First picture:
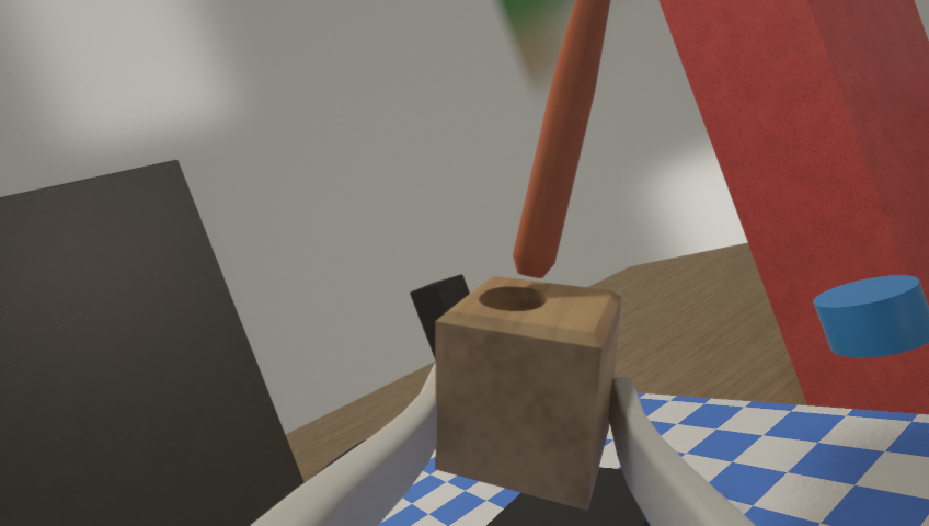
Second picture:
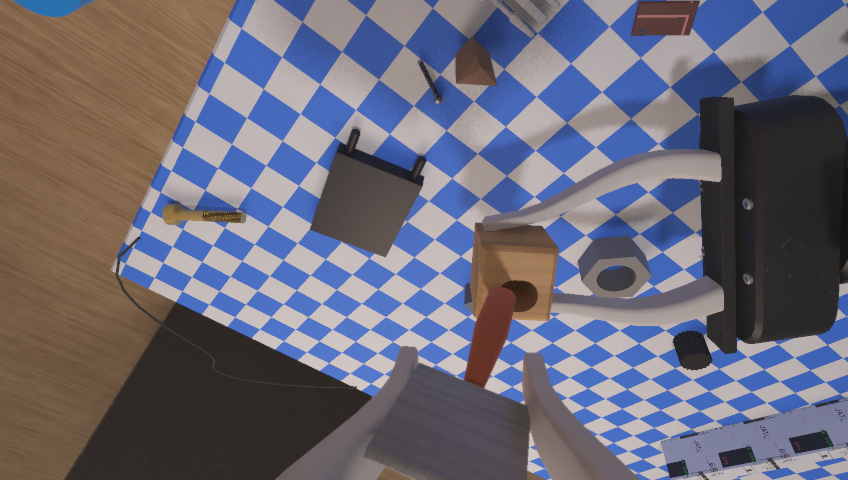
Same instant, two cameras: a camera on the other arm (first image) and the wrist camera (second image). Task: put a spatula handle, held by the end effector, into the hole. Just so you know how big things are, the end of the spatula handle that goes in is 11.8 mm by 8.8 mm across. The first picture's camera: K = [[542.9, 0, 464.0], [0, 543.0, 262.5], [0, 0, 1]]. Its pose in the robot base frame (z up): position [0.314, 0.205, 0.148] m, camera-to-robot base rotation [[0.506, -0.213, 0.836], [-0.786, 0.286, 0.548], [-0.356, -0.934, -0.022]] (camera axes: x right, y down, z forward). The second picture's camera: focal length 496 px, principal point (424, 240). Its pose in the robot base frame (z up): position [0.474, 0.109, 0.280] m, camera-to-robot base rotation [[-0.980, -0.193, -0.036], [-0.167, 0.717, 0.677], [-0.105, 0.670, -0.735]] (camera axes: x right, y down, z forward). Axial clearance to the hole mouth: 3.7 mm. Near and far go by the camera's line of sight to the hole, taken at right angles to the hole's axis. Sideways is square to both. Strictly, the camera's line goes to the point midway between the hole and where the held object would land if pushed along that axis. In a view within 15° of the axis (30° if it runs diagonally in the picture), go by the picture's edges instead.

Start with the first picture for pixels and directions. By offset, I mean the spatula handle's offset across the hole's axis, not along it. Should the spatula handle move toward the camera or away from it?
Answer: toward

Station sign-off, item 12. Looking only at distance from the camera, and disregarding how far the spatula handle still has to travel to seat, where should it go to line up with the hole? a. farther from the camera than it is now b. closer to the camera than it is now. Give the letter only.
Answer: b

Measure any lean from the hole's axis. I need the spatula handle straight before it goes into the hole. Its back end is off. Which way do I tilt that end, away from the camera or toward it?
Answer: Toward the camera.

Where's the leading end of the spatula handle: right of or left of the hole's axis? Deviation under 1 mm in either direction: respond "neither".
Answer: right

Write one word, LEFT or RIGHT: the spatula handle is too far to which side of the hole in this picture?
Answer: RIGHT

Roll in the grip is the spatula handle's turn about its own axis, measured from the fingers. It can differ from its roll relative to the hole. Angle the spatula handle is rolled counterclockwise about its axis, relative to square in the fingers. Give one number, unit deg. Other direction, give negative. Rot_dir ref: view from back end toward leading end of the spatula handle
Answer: -16.4

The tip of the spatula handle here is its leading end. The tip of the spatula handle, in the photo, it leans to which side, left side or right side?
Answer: left

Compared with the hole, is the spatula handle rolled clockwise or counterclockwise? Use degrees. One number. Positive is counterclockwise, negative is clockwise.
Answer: -13.4

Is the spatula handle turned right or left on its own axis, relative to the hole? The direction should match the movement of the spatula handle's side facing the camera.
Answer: left
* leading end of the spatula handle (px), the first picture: (530, 275)
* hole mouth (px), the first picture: (513, 298)
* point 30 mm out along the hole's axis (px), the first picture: (518, 164)
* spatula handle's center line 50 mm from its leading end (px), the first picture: (579, 62)
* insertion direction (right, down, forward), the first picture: [-0.02, 0.97, 0.26]
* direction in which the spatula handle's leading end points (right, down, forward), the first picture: [-0.21, 0.97, 0.09]
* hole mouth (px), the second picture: (517, 296)
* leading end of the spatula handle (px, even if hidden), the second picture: (502, 295)
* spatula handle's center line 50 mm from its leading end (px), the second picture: (489, 335)
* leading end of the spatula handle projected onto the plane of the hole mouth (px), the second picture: (501, 291)
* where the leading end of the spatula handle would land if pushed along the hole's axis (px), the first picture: (529, 290)
